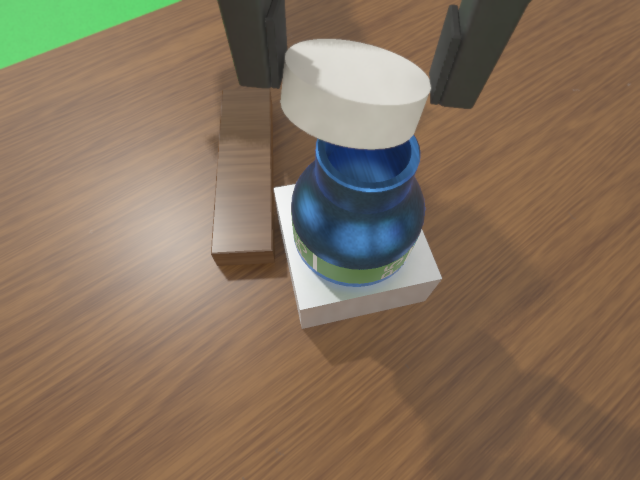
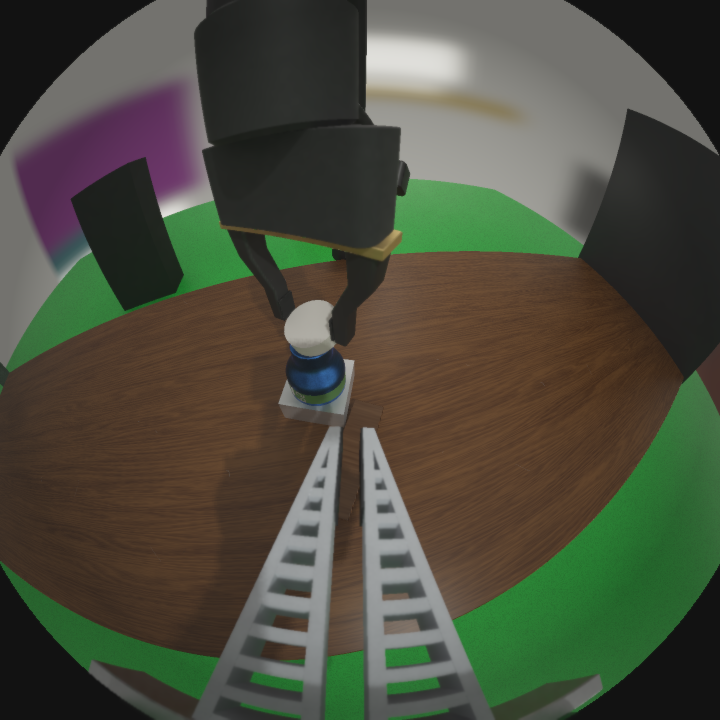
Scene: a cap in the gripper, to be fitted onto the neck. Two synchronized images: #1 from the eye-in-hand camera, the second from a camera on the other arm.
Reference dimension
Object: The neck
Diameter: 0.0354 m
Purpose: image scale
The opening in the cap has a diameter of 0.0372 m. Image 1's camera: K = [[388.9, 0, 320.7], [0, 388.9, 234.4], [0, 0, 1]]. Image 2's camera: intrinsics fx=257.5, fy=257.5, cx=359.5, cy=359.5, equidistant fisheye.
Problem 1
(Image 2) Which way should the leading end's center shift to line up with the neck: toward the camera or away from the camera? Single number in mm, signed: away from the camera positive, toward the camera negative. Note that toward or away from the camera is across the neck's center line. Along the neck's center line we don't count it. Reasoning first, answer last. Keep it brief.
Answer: Image 2: leading end at (316, 332), neck at (310, 341)
Image 1: leading end at (349, 110), neck at (368, 147)
Let g be the gap along the axis, d the offset away from image 2's camera, and s the offset to the right in image 2
s ≈ 5.7 mm
In image 2 it looks 6.5 mm out along the axis: 0.69 g + 0.73 d - 0.01 s = 6.5
In image 1 it looks 9.7 mm out along the axis: 0.67 g - 0.52 d - 0.54 s = 9.7
Solving: g = 15.0 mm, d = -5.2 mm
Answer: +5.2
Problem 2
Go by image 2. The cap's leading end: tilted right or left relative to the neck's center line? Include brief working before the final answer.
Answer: Leading end at (316, 332)
10 mm back along its center line: (311, 324)
If it were straight, that would be at (314, 322)
The difference has a component of 3.8 px left
At about 1.37 px/mm, that's 3.8 / 1.37 = 2.8 mm
Its rear end leans asin(2.8 / 10) = 16° that way, so its leading end points right
Answer: right
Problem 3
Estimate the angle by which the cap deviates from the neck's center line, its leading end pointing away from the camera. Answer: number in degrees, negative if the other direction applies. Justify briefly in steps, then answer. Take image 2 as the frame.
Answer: Leading end at (316, 332)
10 mm back along its center line: (311, 324)
If it were straight, that would be at (314, 322)
The difference has a component of 1.3 px toward the camera
At about 0.93 px/mm, that's 1.3 / 0.93 = 1.4 mm
Its rear end leans asin(1.4 / 10) = 8° that way, so its leading end points away from the camera
Answer: +8
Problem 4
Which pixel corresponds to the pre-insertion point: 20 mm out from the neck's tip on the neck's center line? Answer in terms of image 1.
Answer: (376, 100)
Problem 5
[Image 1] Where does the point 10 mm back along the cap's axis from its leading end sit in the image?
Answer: (356, 78)
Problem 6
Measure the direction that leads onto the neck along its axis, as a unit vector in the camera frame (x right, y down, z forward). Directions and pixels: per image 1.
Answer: [-0.02, 0.48, 0.88]
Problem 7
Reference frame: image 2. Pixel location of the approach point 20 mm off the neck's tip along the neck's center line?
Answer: (307, 323)
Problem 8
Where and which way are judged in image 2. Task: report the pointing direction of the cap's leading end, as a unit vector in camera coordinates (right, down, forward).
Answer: [0.21, 0.44, 0.87]
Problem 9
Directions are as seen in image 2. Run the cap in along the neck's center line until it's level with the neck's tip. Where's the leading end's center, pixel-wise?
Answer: (318, 345)
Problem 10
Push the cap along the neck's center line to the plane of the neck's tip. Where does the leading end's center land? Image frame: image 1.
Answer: (345, 144)
